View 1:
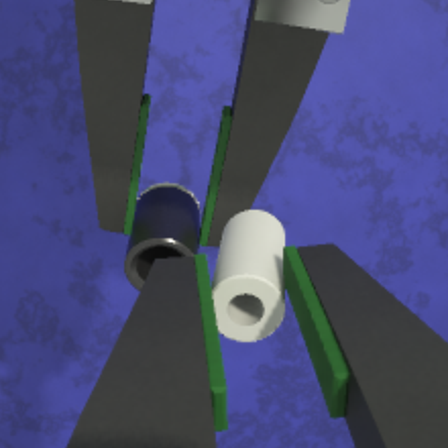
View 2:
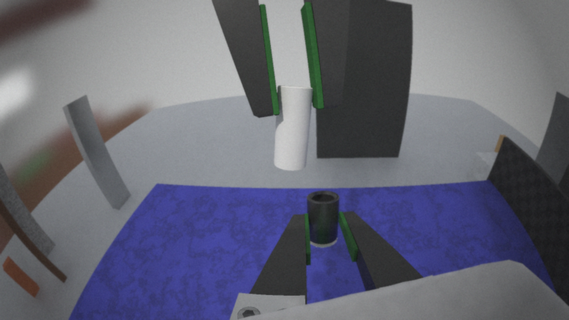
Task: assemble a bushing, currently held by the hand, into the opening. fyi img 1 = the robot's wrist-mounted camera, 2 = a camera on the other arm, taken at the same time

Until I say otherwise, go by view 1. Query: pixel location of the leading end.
[253, 239]
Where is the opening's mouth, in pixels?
[160, 269]
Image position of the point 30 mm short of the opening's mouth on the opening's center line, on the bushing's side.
[149, 367]
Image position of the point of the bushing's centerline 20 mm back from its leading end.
[247, 294]
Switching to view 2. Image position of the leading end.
[290, 163]
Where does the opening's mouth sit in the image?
[323, 196]
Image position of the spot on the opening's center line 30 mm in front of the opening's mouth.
[322, 132]
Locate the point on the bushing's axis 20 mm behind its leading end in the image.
[294, 101]
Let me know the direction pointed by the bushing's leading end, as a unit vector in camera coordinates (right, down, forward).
[-0.06, 0.93, 0.38]
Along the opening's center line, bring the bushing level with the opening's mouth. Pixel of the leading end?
[293, 224]
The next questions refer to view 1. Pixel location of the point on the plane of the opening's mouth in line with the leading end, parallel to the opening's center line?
[247, 175]
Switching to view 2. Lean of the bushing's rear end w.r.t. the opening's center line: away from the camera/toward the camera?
Toward
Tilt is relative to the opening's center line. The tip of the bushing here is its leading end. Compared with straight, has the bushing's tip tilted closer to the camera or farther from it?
Farther from the camera.
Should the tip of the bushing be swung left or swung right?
It should be swung right.
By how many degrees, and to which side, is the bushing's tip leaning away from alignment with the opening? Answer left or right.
7.6 degrees, left
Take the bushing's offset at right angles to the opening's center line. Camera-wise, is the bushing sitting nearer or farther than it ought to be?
nearer
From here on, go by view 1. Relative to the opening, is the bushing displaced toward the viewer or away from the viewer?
Toward the viewer
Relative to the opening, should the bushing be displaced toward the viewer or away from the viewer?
Away from the viewer
